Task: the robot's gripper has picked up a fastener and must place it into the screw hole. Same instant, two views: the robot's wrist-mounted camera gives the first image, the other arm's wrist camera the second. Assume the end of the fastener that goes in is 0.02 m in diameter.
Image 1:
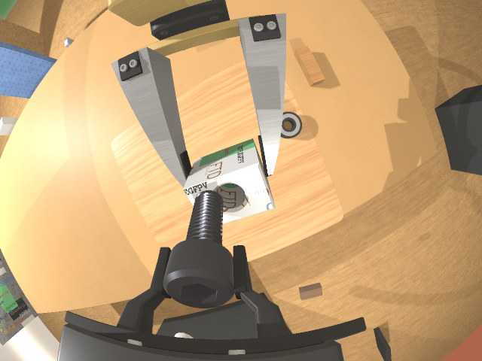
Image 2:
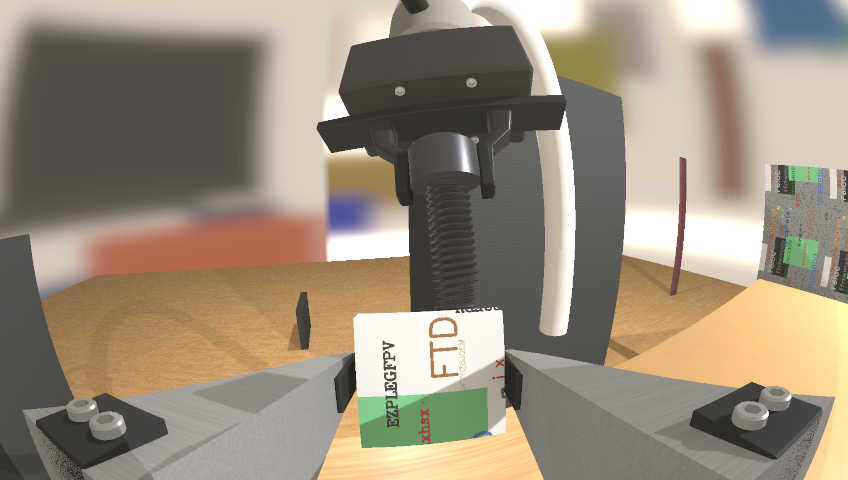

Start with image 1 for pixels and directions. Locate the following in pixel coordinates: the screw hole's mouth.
(229, 198)

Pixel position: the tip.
(209, 201)

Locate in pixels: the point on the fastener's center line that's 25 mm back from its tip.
(206, 225)

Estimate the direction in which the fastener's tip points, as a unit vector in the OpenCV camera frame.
[-0.06, -0.45, 0.89]

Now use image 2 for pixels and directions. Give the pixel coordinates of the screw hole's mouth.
(422, 311)

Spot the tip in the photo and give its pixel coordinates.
(458, 308)

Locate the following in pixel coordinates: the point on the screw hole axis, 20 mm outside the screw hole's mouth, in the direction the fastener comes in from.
(420, 263)

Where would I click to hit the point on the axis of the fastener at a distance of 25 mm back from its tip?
(452, 248)

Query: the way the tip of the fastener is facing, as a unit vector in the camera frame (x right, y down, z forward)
[0.08, 0.98, -0.17]

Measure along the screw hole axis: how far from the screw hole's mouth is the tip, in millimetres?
0.6 mm

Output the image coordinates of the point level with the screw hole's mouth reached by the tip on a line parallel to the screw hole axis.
(458, 309)

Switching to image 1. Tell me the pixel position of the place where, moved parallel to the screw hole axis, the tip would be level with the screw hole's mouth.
(209, 201)

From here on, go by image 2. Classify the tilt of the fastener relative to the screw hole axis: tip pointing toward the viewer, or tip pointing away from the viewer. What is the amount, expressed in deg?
2° away

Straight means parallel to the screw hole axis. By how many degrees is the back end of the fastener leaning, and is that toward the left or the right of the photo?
2°, toward the left.

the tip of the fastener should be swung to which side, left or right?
left
